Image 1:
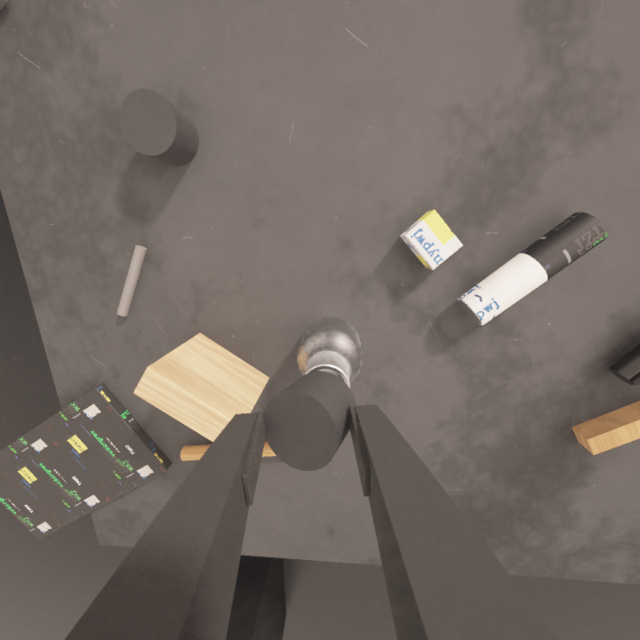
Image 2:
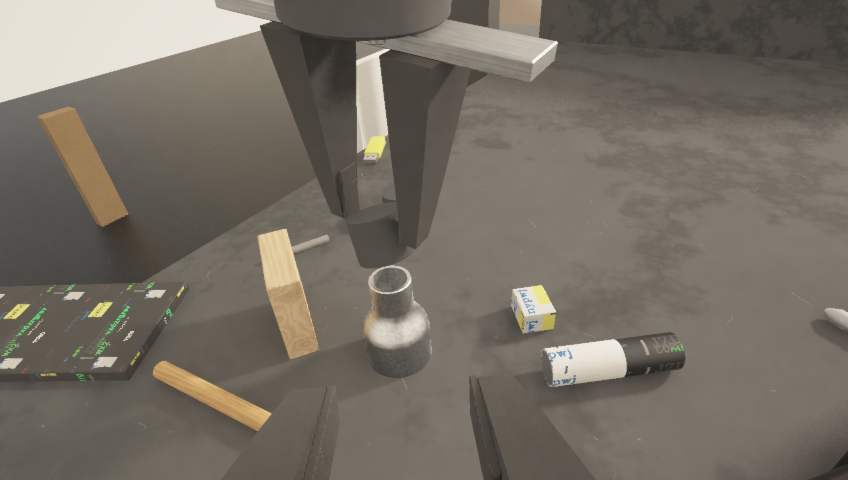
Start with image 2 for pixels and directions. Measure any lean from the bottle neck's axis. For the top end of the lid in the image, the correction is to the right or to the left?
right

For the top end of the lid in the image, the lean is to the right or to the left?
left

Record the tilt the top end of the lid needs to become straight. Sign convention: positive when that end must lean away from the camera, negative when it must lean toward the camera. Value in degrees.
-17°
